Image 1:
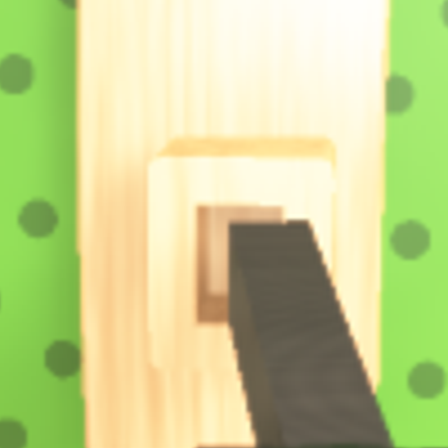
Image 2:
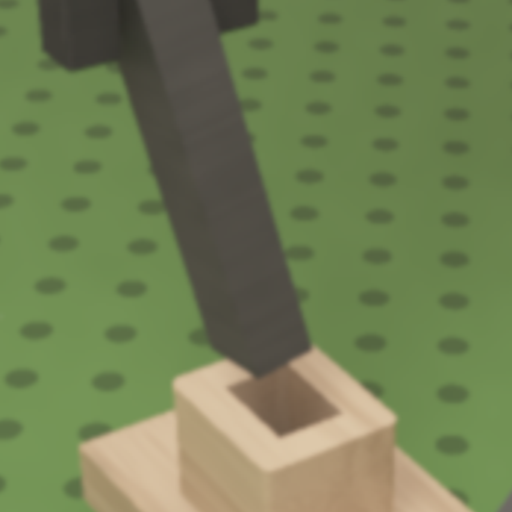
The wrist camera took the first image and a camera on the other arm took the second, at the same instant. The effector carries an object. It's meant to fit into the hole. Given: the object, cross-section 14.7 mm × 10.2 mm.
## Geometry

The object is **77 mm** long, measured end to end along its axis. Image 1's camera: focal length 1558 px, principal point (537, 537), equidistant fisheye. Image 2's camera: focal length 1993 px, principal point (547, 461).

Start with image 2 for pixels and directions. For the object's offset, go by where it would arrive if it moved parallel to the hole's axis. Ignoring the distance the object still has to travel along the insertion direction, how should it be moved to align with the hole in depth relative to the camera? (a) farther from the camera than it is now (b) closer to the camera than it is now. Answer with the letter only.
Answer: a
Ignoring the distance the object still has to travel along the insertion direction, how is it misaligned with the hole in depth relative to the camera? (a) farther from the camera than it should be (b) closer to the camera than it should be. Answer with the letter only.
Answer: b
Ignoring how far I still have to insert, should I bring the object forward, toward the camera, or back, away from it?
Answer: I should bring it back.
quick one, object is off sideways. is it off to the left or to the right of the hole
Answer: to the left
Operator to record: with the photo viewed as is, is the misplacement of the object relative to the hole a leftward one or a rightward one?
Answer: Leftward
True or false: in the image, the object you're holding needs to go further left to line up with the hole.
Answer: False
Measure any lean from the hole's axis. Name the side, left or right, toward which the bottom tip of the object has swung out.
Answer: right
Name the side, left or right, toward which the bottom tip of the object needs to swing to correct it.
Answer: left
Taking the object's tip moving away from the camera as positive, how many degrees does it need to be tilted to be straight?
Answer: 4°
